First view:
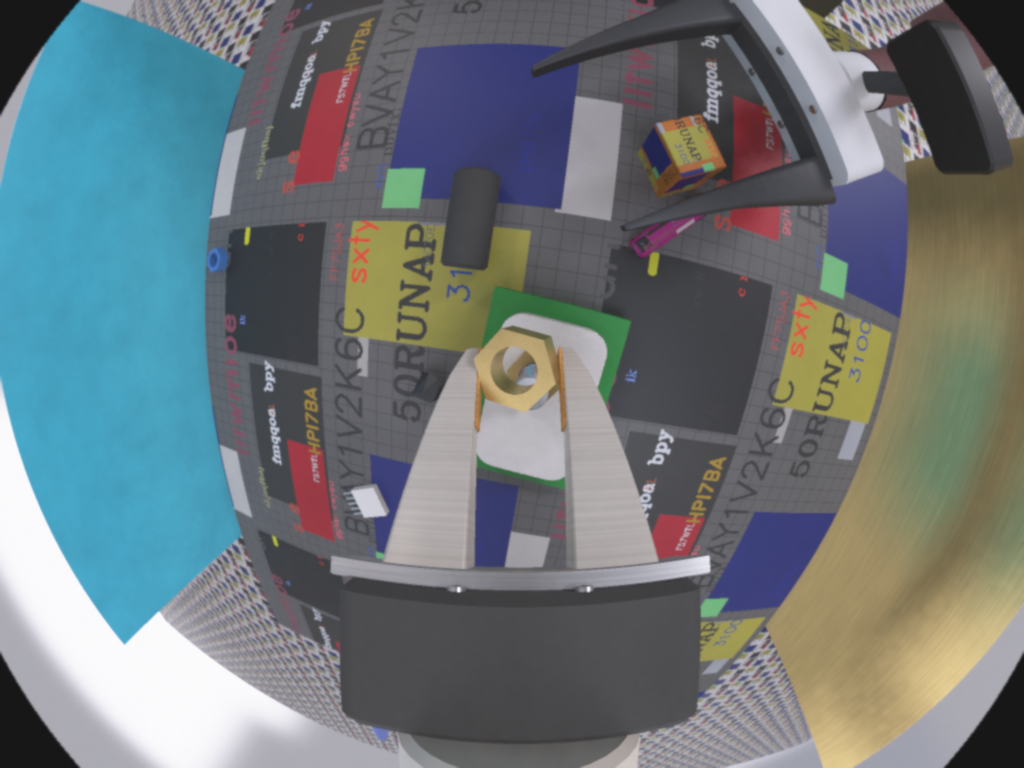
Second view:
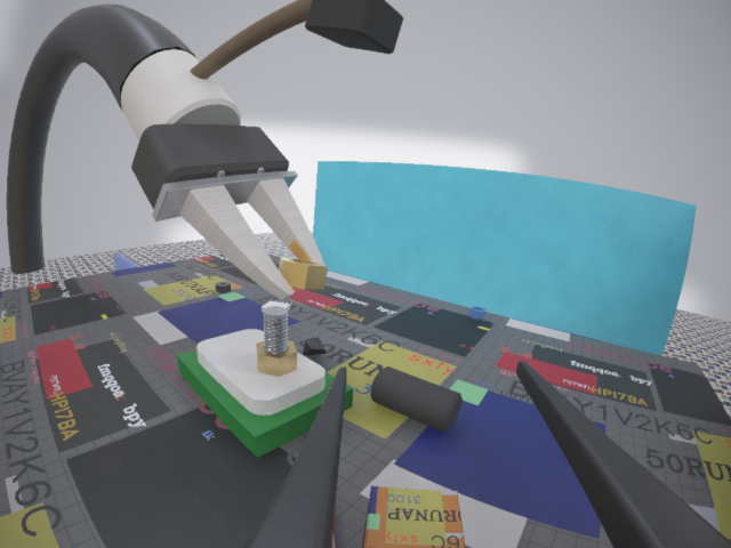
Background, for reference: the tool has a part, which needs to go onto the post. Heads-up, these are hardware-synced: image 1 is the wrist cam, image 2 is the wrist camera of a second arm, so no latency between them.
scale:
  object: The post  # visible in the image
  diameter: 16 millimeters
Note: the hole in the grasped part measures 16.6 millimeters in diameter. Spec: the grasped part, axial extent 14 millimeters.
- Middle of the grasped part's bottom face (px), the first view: (524, 363)
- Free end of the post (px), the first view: (530, 393)
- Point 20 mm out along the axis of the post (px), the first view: (526, 408)
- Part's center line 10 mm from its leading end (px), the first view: (516, 369)
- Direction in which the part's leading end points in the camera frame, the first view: [0.29, -0.23, 0.93]
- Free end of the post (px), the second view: (275, 310)
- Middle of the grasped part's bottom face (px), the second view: (299, 284)
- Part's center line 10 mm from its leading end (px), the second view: (302, 267)
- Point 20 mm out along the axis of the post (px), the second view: (276, 279)
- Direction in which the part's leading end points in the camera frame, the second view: [-0.18, 0.98, 0.08]
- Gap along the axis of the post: 20.0 mm
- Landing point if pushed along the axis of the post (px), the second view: (299, 316)
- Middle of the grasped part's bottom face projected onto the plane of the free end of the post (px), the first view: (528, 354)

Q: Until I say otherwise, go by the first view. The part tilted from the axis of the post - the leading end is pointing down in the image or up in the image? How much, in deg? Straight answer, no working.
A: Down, 1°

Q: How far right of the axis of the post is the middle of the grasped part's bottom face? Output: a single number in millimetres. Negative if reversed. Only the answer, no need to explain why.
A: -1.2

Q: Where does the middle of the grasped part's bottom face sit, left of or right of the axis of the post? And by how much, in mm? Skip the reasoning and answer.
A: Left, 1.2 mm

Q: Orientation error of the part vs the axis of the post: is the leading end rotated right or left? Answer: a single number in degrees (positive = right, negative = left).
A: 10

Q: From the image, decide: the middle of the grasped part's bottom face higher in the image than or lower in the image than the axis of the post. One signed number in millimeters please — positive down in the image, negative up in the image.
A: -17.5

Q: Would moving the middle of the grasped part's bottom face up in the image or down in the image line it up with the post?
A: Down

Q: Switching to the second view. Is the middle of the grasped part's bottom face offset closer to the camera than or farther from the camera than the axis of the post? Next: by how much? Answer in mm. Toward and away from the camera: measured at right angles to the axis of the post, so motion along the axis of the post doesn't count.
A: Closer, 10.2 mm

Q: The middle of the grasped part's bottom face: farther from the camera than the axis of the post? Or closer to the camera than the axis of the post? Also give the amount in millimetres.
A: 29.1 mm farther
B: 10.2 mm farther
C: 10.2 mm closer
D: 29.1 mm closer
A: C

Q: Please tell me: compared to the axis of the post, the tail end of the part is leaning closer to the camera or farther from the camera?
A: Farther

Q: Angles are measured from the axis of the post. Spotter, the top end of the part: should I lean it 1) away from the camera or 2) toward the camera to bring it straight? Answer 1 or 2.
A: 2
